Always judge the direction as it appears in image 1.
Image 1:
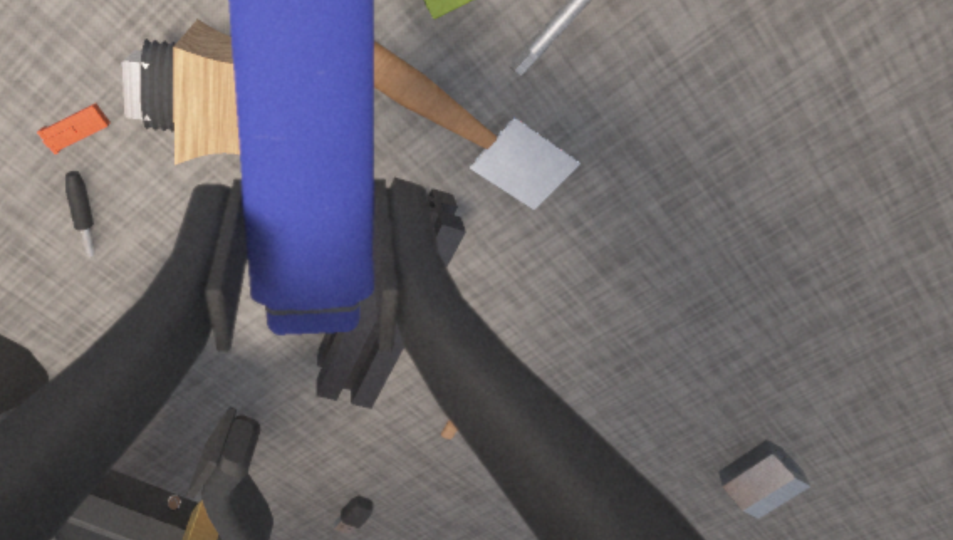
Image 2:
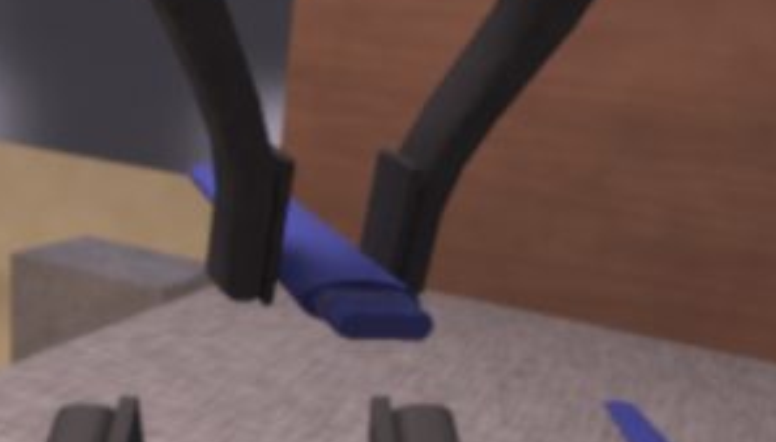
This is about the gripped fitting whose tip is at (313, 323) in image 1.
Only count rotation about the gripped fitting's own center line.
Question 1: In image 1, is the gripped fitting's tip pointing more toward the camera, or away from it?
Away
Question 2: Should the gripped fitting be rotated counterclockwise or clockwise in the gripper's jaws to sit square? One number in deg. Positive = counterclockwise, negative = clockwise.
-3.5
